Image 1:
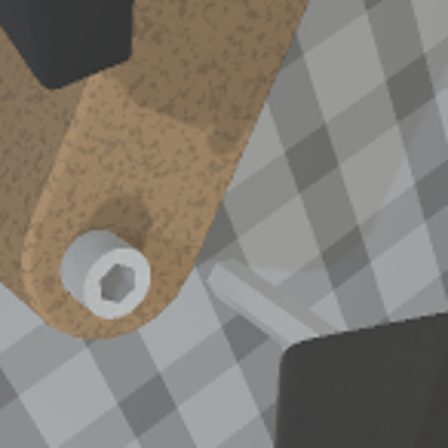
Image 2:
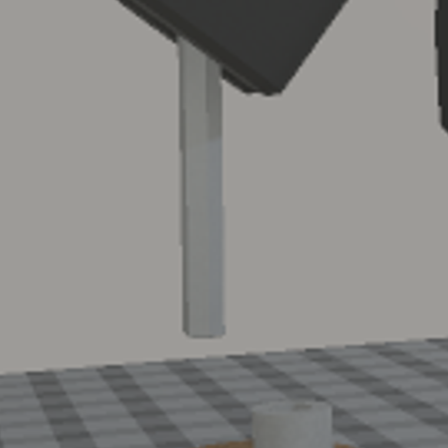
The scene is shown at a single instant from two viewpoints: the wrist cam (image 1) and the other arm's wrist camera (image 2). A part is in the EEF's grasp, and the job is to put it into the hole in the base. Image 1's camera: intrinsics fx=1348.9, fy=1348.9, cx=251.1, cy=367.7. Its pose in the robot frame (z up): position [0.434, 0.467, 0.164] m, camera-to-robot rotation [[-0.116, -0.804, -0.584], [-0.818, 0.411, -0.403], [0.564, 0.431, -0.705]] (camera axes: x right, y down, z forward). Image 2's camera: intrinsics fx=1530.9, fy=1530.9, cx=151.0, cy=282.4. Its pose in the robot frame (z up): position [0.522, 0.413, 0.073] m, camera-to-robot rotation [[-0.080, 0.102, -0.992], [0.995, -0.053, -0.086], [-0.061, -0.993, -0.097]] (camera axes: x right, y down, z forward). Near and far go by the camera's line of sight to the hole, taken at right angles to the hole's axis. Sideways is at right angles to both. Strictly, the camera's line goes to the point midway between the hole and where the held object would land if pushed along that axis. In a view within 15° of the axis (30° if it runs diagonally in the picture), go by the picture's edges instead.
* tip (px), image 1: [223, 276]
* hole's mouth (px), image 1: [117, 283]
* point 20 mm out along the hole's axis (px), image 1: [211, 357]
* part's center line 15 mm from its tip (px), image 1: [296, 328]
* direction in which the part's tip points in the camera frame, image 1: [-0.52, -0.41, 0.75]
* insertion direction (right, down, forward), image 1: [-0.56, -0.43, 0.70]
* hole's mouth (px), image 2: [291, 407]
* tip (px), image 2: [204, 335]
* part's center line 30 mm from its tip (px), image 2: [199, 62]
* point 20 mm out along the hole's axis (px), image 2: [281, 228]
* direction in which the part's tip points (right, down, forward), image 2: [0.02, 0.99, 0.14]
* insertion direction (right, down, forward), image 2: [0.06, 0.99, 0.10]
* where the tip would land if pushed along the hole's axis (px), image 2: [208, 412]
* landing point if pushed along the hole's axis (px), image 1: [183, 248]
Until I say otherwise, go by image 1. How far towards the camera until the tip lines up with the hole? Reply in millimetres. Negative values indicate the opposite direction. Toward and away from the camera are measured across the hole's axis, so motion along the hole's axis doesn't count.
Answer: 5
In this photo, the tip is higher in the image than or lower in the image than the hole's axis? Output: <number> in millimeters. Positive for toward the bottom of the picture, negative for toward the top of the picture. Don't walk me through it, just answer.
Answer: -8
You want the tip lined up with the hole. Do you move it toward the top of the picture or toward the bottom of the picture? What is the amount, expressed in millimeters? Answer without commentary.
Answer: down, 8 mm
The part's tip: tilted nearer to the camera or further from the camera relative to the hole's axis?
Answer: further
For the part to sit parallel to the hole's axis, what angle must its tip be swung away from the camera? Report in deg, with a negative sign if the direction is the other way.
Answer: -3
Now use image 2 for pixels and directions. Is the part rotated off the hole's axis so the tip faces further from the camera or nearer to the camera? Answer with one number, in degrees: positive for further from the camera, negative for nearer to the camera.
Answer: 2
